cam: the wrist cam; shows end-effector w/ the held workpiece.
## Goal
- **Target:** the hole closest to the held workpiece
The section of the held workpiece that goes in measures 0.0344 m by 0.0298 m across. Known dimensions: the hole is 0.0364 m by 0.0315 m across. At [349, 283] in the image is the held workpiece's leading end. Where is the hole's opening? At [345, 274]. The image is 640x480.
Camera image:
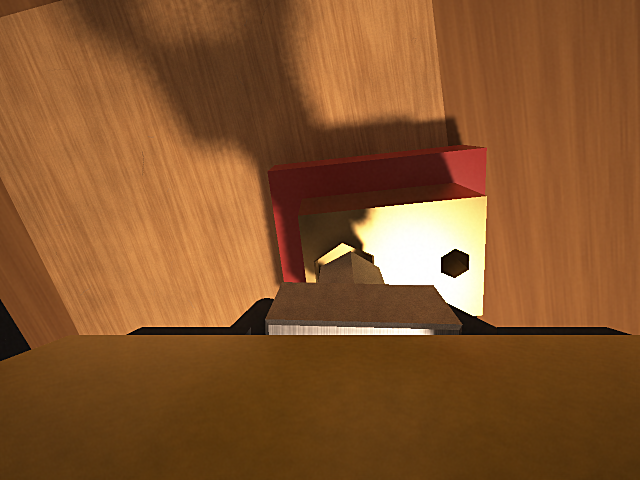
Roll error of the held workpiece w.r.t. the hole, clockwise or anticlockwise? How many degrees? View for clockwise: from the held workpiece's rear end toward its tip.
Clockwise, 6 degrees
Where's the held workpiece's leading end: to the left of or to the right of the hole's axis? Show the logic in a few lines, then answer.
Tip at [349, 283], hole at [345, 274]
Gap along the axis ≈ 16.2 mm
Pushed straight in, it lands at [347, 270]
Its miss has a component of 2.7 px to the right
Scale that way ≈ 1.79 px/mm
Offset = 2.7 / 1.79 = 1.5 mm
=> Right
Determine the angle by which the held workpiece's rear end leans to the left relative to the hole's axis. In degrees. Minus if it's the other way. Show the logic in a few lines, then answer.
Tip at [349, 283]
50 mm back along its center line: [353, 329]
If it were straight, that would be at [360, 338]
The difference has a component of 5.1 px to the left
At about 2.64 px/mm, that's 5.1 / 2.64 = 1.9 mm
Its rear end leans asin(1.9 / 50) = 2° that way, so its tip points to the right
=> +2
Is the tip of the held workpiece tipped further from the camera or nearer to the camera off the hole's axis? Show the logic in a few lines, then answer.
Tip at [349, 283]
50 mm back along its center line: [353, 329]
If it were straight, that would be at [360, 338]
The difference has a component of 9.8 px nearer to the camera
At about 2.29 px/mm, that's 9.8 / 2.29 = 4.3 mm
Its rear end leans asin(4.3 / 50) = 5° that way, so its tip points further from the camera
=> Further
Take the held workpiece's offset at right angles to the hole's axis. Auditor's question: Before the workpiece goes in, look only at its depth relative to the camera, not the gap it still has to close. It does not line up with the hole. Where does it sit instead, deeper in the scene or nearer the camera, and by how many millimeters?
Nearer the camera, 2.0 mm
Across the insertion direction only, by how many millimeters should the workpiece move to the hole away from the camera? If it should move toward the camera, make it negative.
+2.0 mm
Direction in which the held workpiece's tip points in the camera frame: [0.05, -0.23, 0.97]
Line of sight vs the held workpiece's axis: 20 degrees
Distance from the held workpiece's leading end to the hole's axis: 2.5 mm
